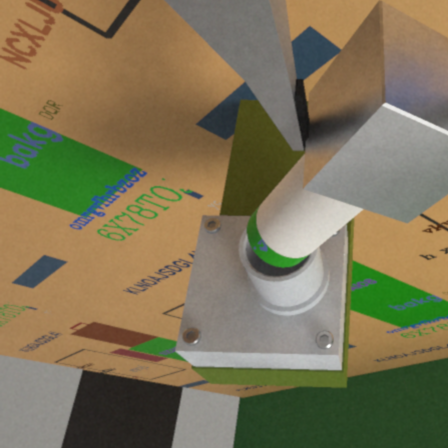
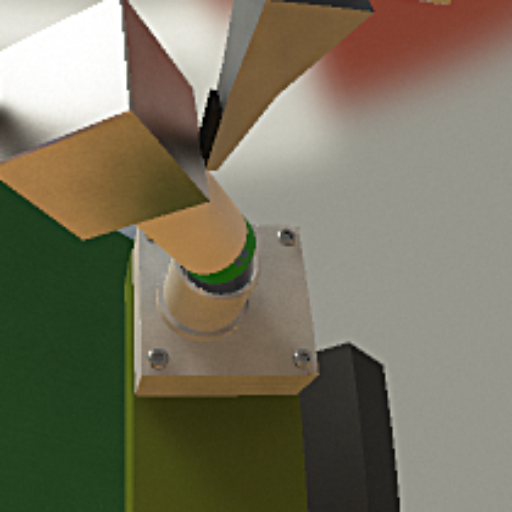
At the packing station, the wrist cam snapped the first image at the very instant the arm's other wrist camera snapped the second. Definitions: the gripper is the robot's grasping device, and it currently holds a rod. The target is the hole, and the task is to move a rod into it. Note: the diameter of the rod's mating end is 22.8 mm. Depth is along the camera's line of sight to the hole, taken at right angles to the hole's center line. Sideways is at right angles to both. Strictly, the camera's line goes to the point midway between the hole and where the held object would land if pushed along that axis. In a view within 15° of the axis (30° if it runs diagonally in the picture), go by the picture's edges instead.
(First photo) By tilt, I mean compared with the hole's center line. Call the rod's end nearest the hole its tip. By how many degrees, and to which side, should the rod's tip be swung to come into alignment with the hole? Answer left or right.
31 degrees, right
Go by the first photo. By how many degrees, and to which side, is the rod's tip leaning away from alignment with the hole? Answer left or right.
31 degrees, left
